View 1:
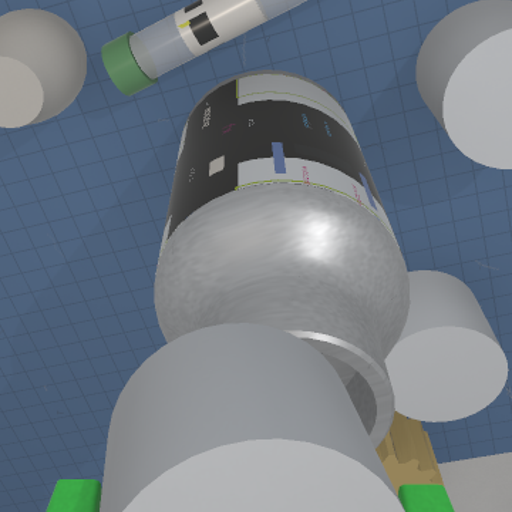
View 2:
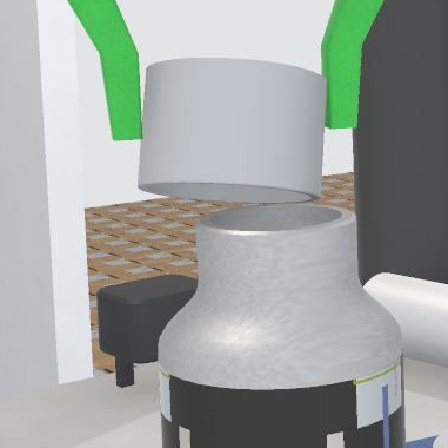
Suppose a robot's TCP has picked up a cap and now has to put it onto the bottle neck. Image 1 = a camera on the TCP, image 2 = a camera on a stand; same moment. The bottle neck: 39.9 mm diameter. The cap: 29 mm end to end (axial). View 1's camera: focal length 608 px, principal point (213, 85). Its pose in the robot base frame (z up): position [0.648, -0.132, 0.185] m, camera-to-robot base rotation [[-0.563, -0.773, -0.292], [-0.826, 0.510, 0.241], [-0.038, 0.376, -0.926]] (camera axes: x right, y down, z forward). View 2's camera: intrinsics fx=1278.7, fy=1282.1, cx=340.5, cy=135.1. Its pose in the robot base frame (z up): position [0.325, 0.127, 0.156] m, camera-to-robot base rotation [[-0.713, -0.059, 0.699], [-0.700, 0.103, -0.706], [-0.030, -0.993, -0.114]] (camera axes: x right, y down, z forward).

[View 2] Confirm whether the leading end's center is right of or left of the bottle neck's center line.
Left
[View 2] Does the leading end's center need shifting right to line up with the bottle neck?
Yes
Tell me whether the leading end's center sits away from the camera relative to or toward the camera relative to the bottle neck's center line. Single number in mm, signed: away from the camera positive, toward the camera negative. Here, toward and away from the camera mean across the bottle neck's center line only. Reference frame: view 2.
-0.3
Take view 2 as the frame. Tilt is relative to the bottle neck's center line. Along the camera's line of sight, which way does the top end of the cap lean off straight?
Away from the camera
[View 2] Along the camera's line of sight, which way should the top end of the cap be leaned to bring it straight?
Toward the camera
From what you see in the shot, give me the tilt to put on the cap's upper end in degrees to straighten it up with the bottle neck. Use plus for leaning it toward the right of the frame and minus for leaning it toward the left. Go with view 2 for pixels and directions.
-6°
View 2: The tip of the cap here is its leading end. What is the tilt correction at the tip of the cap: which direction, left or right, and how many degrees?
Right, 6°
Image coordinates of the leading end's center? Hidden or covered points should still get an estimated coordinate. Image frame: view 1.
(232, 437)
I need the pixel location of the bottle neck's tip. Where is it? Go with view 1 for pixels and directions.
(291, 413)
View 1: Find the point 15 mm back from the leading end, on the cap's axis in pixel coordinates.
(244, 504)
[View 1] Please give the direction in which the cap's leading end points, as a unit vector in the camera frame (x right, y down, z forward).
[-0.09, -0.14, 0.99]
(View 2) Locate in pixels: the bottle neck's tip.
(276, 216)
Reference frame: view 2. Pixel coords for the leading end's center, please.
(229, 193)
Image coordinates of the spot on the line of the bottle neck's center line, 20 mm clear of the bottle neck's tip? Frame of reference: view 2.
(273, 136)
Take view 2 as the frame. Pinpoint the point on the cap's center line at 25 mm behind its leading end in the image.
(235, 93)
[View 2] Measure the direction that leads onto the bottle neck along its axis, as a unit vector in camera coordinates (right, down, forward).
[0.03, 0.99, 0.11]
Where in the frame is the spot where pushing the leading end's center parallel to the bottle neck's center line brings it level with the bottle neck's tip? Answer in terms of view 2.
(230, 218)
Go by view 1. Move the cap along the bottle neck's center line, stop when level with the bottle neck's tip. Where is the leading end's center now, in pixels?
(232, 407)
